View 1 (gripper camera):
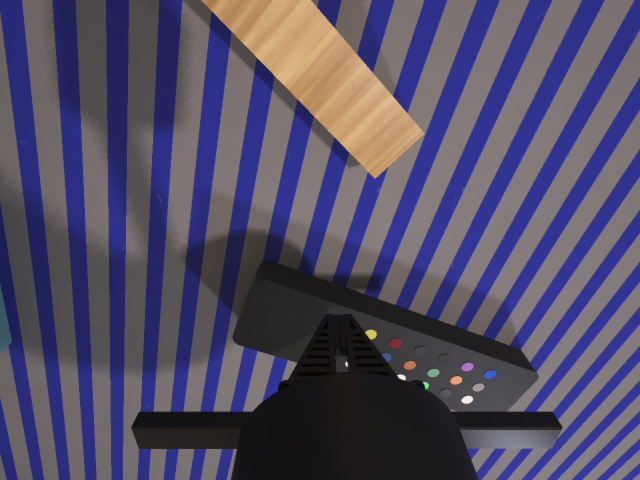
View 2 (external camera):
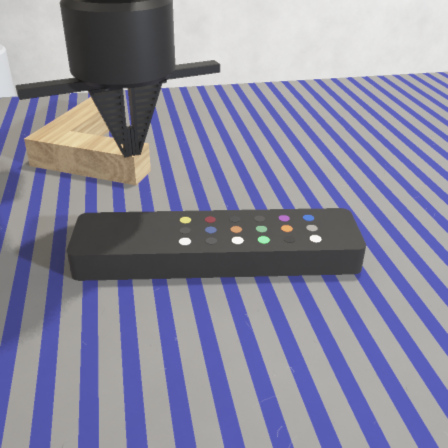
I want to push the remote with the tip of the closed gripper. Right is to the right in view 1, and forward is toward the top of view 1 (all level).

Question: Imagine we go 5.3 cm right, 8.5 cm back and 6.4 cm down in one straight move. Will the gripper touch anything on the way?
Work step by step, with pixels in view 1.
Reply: Path of the gripper's tip: (338, 318) to (407, 353)
Height above the table: 5.3 cm to -1.2 cm
After 6.3 cm, a finger hits the remote at (383, 344).
Answer: Yes.
